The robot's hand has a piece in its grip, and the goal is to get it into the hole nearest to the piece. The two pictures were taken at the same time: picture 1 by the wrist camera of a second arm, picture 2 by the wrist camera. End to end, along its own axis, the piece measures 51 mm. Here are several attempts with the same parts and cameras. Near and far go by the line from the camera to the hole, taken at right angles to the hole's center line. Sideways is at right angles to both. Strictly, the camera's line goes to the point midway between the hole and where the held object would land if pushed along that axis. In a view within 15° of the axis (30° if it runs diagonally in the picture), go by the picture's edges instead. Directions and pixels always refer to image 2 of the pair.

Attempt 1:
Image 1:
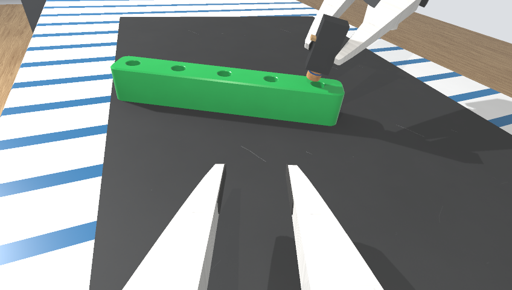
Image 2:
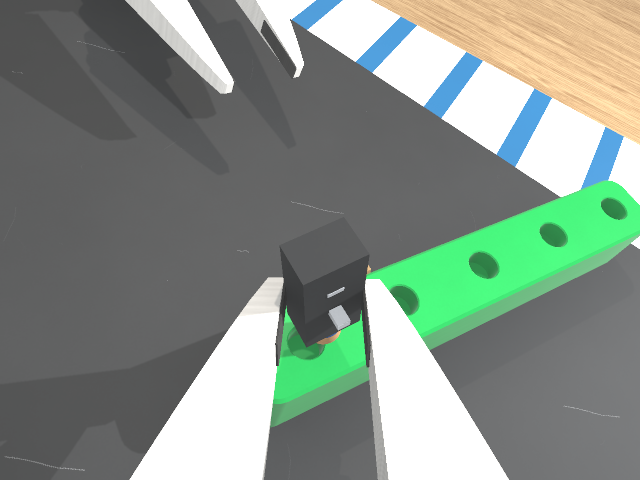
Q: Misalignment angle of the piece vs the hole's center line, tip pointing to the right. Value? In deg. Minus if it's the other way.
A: 10
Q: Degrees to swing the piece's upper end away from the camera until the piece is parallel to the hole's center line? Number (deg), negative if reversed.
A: 4
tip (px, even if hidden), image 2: x=323, y=328

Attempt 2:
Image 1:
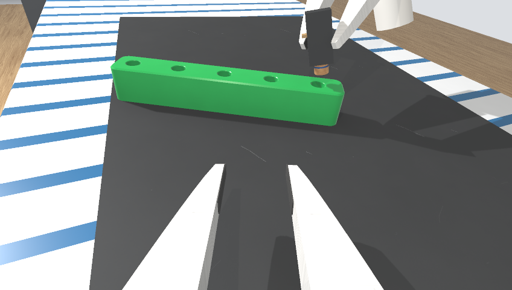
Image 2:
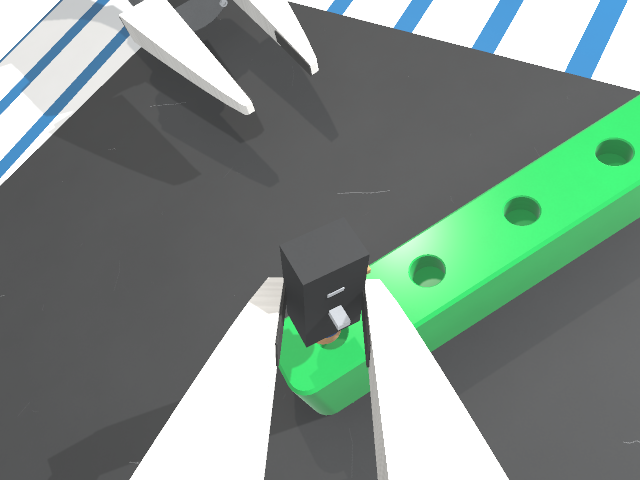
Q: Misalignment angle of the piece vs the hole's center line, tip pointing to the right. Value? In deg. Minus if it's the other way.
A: -15
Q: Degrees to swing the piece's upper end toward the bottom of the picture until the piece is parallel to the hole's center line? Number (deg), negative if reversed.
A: 2
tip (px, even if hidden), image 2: x=323, y=328

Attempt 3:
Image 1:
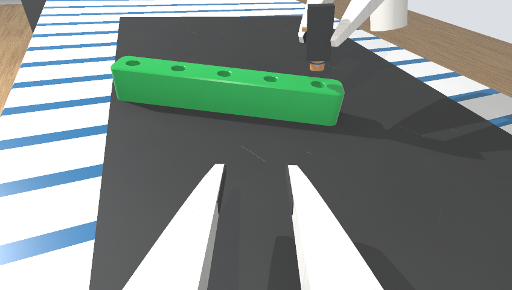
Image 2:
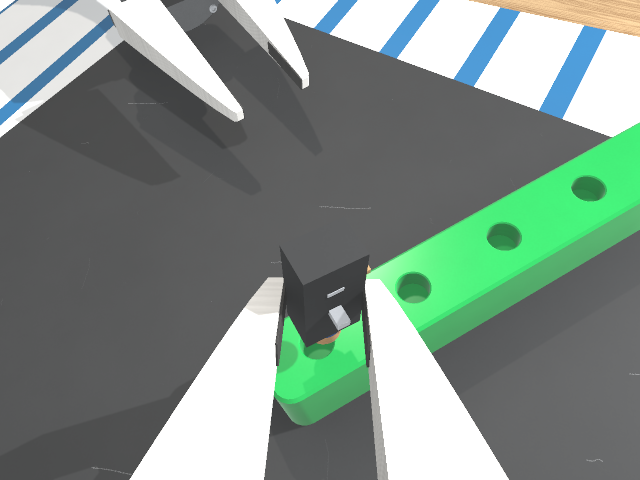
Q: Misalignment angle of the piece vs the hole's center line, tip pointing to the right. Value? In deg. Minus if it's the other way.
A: -8
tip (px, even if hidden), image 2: x=323, y=328

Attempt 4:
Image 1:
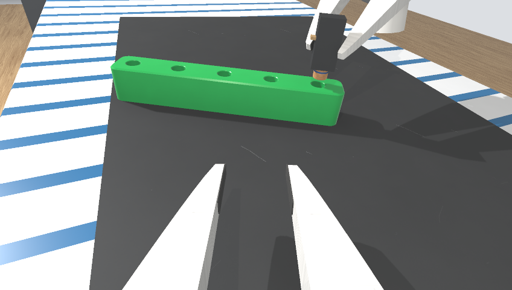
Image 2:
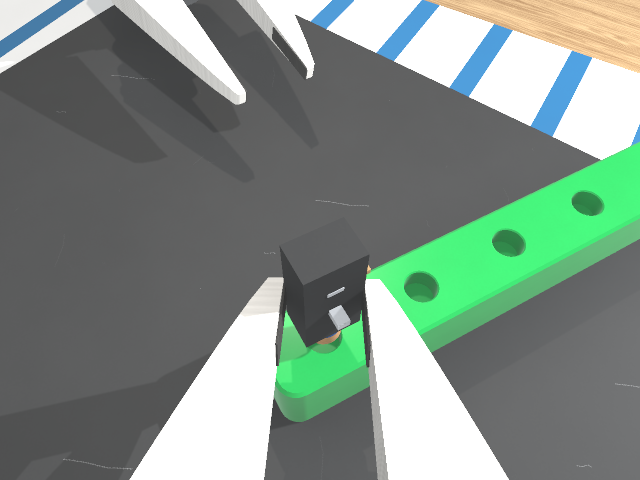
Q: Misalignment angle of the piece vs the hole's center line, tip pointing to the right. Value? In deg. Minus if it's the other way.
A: 0
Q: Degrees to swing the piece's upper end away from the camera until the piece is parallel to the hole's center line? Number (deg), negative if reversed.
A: 0
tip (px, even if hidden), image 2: x=323, y=328

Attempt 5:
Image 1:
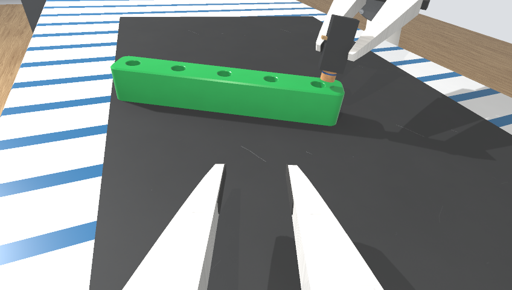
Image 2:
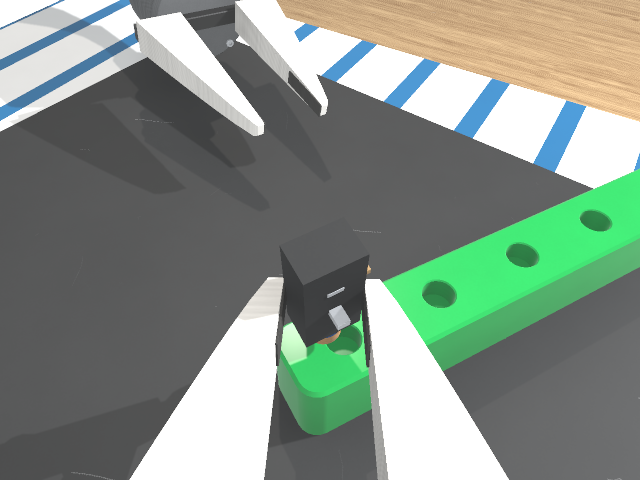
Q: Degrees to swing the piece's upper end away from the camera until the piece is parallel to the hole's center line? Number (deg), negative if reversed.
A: 9
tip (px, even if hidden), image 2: x=323, y=328
